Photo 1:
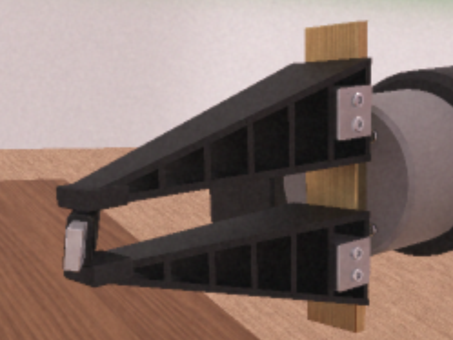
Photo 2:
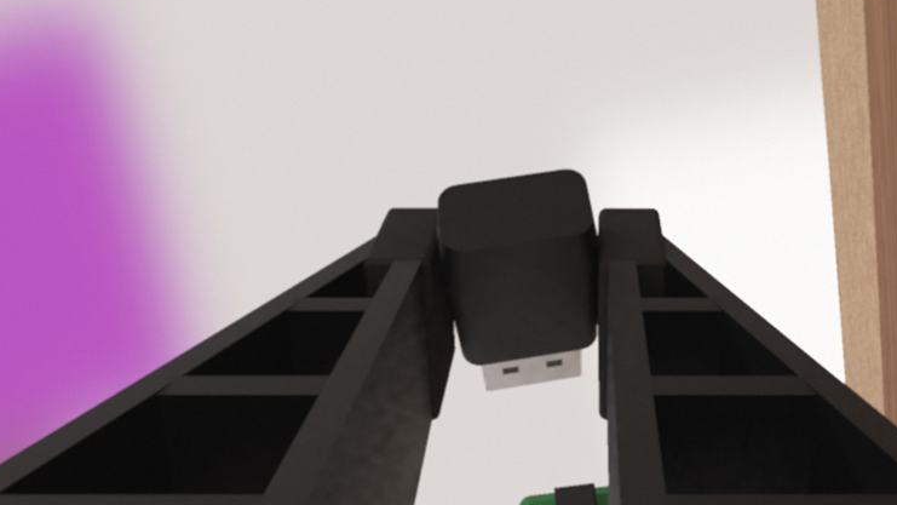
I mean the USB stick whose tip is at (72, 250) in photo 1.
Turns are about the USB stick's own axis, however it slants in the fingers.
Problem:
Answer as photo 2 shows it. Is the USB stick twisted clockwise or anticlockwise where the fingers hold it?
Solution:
Anticlockwise
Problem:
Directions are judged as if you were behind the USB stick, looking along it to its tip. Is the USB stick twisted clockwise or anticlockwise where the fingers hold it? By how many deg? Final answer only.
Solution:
Anticlockwise, 10.1°
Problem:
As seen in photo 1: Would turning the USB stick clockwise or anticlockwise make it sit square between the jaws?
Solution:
Anticlockwise
